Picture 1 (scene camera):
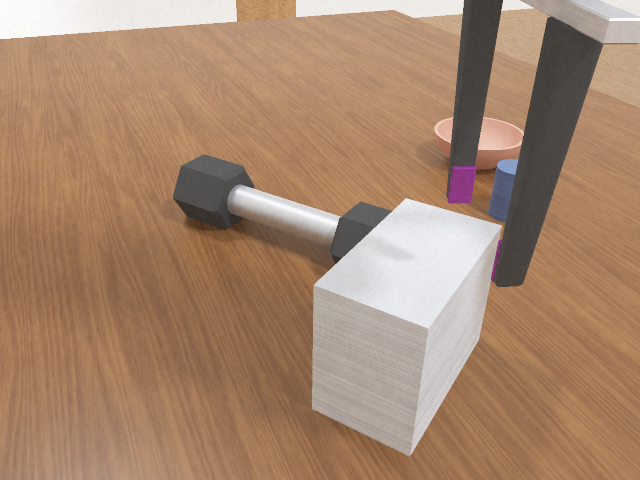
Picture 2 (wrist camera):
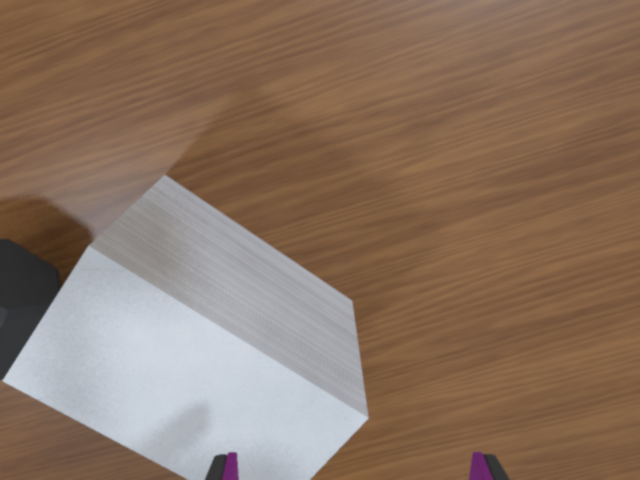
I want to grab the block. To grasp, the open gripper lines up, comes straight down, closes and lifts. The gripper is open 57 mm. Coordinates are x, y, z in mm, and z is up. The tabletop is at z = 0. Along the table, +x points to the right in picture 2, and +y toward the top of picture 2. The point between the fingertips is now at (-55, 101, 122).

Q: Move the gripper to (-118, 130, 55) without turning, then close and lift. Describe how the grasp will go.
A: It slips out as the fingers close.
